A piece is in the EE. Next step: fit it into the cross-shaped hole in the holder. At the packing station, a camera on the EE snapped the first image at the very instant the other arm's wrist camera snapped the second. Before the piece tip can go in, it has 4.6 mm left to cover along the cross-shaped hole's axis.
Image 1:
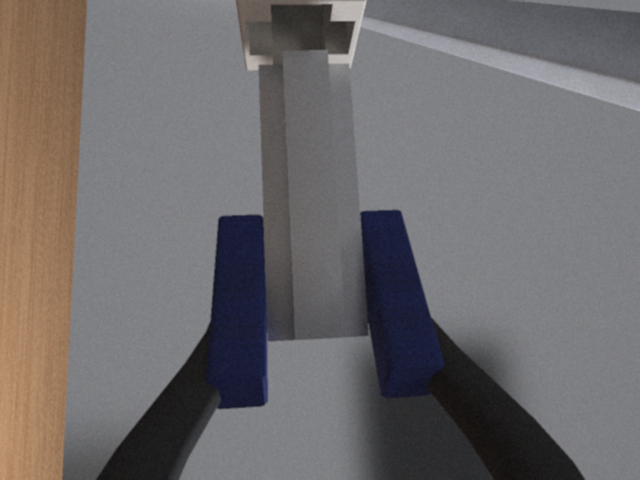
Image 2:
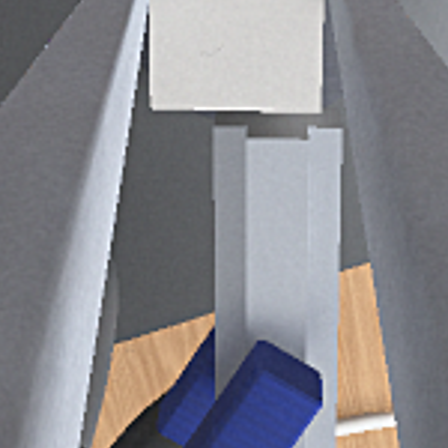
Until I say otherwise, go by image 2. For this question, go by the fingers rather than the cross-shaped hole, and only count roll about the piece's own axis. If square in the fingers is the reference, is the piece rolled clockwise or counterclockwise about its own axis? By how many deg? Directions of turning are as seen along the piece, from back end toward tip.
0°

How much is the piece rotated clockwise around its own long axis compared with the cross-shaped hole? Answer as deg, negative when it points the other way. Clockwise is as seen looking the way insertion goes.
0

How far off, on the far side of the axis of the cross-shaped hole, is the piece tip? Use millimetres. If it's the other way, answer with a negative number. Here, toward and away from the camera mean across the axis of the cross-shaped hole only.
-1

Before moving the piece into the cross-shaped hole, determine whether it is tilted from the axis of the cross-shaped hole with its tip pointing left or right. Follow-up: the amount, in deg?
0°
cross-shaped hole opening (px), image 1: [300, 39]
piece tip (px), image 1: [303, 75]
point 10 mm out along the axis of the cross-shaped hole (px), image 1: [302, 84]
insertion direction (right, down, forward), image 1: [-0.05, -0.98, 0.20]
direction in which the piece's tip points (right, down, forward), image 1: [-0.05, -0.98, 0.19]
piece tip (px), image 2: [277, 116]
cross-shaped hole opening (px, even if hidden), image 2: [239, 84]
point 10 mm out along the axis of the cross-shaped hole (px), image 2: [238, 148]
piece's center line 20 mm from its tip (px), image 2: [277, 241]
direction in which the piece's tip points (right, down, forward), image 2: [0.00, -0.98, -0.22]
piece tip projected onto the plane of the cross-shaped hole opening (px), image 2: [278, 86]
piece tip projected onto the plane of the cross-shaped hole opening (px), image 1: [302, 55]
